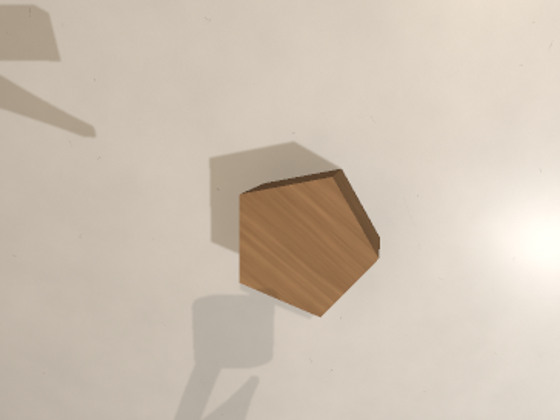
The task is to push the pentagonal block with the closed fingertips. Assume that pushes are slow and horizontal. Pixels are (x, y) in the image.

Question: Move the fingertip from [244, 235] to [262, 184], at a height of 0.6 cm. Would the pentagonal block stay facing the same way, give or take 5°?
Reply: No
